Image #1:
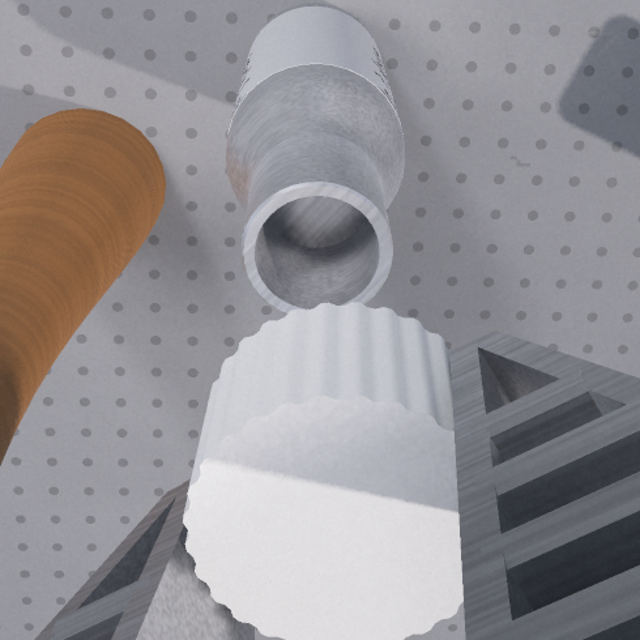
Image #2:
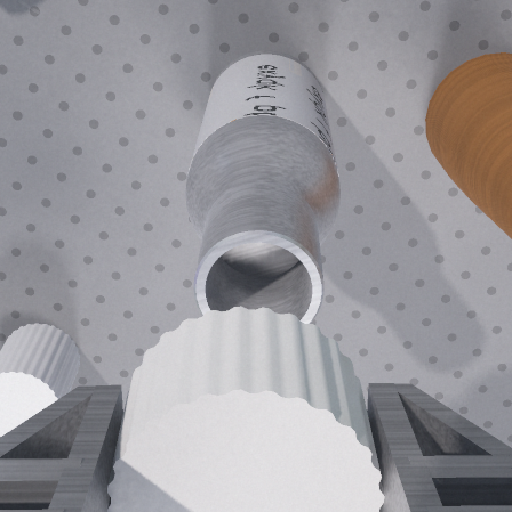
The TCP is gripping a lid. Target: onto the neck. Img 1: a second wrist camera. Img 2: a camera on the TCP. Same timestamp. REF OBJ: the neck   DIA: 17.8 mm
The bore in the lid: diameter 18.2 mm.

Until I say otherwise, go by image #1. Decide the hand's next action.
Tilt the lid's tail end 2 degrees to the right, pivoting on its leading end. Move the lid 2.0 mm to the left and 2.3 mm toward the viewer. Then push it straight on.
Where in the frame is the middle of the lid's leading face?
(343, 421)
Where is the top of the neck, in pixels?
(317, 253)
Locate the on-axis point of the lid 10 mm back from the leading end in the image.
(343, 501)
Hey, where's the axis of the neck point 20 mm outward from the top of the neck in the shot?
(318, 344)
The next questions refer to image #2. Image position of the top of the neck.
(258, 290)
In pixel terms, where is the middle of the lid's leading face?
(245, 409)
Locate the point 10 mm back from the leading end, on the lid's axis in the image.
(245, 480)
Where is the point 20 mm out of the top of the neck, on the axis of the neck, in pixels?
(254, 379)
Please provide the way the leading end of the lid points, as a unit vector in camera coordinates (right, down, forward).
[-0.01, -0.34, 0.94]
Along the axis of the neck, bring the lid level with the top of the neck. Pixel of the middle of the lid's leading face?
(253, 271)
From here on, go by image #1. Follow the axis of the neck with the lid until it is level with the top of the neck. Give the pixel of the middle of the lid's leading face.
(335, 270)
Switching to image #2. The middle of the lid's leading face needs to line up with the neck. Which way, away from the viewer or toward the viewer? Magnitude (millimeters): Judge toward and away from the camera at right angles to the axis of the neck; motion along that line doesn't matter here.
Away, 2.9 mm
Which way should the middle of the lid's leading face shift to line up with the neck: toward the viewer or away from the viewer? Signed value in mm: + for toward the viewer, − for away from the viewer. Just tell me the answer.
-2.9
